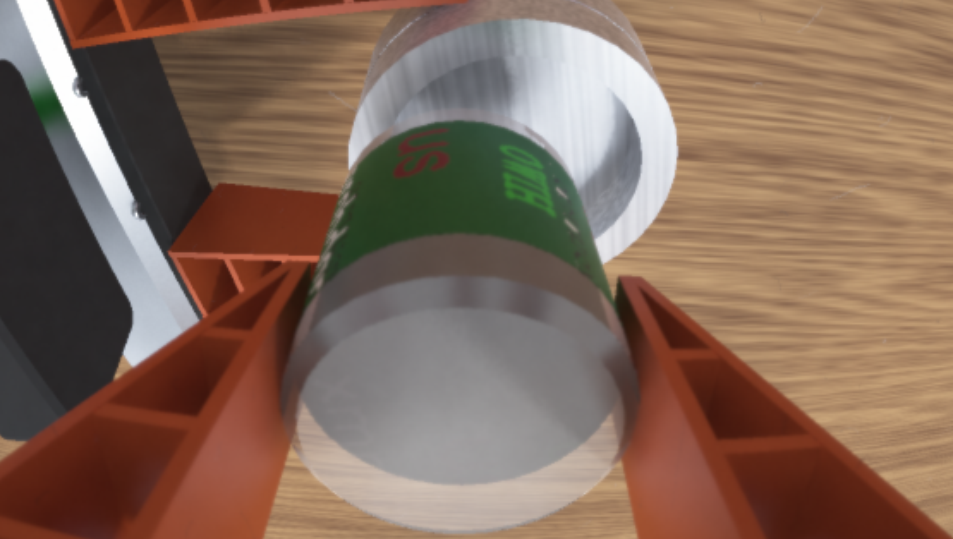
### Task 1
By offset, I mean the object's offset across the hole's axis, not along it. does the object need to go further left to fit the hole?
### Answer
no
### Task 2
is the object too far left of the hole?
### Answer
yes
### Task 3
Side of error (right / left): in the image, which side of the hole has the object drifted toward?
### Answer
Left
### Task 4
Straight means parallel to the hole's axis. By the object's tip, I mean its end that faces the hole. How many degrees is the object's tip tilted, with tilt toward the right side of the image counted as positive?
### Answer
-2°
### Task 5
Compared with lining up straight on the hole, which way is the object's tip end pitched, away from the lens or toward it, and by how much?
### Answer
Away from the lens, 11°
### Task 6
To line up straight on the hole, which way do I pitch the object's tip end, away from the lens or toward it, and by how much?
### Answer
Toward the lens, 11°
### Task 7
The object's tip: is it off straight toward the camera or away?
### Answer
Away, by 11°.
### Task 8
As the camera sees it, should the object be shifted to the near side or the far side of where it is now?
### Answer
the far side
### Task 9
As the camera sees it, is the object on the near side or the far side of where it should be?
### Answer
the near side
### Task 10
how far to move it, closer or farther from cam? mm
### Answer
farther, 0.8 mm
